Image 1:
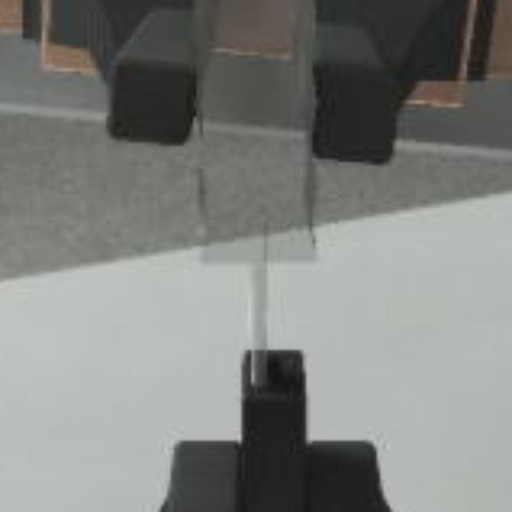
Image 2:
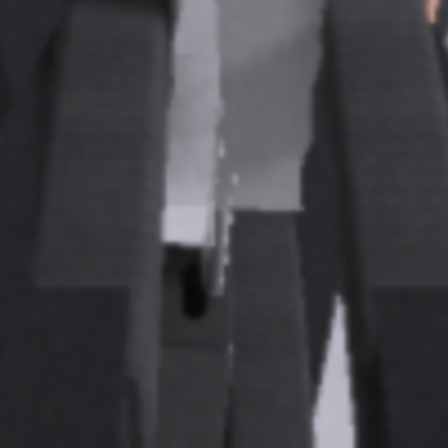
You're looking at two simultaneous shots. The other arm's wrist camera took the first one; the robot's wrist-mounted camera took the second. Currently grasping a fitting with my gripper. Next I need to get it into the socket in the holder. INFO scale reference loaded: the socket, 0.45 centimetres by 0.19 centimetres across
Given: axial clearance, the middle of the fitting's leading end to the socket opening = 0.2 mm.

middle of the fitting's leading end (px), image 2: (212, 271)
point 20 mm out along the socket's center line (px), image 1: (270, 160)
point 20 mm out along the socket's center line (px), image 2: (216, 70)
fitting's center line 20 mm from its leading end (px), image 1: (255, 160)
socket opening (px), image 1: (273, 370)
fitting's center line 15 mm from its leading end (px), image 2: (229, 118)
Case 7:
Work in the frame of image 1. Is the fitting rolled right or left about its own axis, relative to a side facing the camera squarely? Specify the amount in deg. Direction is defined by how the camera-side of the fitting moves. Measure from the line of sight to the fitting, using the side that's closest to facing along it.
Hard to tell from this view: probably between 24° left and 9° right. I'd look again from closer, or from another side.
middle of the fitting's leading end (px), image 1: (259, 376)
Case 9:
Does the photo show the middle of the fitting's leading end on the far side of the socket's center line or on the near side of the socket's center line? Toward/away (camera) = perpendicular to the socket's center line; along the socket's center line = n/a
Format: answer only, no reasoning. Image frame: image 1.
near side
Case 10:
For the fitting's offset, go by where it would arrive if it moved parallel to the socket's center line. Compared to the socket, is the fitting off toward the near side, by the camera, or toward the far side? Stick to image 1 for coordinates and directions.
Toward the near side, 1 mm.
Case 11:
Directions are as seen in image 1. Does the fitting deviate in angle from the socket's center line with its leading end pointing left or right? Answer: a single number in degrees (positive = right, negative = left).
0
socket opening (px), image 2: (194, 290)
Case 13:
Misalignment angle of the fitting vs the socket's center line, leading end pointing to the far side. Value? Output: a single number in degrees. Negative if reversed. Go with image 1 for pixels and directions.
-3
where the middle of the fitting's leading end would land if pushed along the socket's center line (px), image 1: (259, 378)
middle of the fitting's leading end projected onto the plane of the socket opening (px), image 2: (211, 274)
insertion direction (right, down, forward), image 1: [0.02, 0.98, 0.21]
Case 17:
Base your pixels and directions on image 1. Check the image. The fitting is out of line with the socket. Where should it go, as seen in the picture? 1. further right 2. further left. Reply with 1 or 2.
1
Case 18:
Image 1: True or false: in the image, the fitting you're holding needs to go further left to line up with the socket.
False
